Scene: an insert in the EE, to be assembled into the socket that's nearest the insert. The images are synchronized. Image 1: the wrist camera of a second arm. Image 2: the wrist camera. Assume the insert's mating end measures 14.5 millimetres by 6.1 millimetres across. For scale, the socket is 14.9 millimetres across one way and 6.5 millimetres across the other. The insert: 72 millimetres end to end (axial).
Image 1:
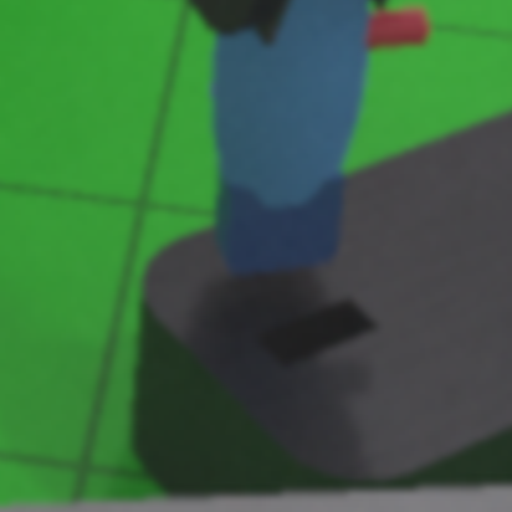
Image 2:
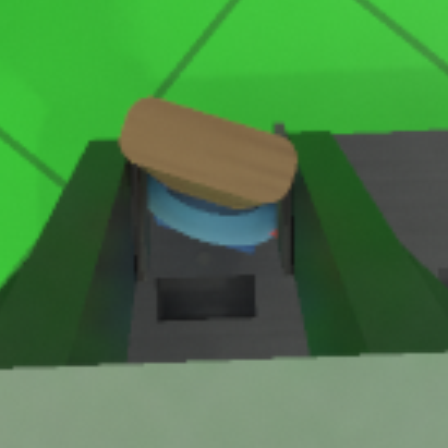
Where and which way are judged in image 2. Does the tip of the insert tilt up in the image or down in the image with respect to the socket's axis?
Down

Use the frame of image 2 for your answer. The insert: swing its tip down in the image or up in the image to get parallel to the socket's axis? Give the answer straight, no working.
Up

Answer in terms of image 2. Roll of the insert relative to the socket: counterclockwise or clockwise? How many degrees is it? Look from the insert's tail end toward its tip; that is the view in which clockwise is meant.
20 degrees clockwise

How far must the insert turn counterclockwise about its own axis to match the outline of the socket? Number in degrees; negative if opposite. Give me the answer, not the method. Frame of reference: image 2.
20

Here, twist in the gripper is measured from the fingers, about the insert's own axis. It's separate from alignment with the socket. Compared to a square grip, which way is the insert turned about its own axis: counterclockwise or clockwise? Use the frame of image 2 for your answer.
Clockwise

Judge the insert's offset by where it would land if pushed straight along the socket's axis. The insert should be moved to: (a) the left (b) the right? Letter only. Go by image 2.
a

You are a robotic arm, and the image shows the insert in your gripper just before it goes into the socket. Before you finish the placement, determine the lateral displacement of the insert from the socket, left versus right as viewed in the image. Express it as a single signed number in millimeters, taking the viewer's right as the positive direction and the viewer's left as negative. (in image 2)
+0.9 mm

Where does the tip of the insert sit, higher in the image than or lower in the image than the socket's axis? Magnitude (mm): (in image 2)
11.6 mm higher

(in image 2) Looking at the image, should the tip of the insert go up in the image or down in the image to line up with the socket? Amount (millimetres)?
11.6 mm down
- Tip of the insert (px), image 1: (274, 257)
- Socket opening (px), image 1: (317, 332)
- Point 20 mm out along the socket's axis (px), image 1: (335, 208)
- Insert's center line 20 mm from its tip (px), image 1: (285, 124)
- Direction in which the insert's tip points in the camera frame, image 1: [-0.01, 0.80, 0.60]
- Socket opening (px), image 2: (206, 298)
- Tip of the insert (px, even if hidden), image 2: (211, 220)
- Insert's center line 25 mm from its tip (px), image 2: (210, 202)
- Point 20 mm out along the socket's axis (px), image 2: (201, 305)
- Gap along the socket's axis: 3.0 mm
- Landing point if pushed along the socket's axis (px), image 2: (212, 220)
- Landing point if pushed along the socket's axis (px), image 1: (272, 275)
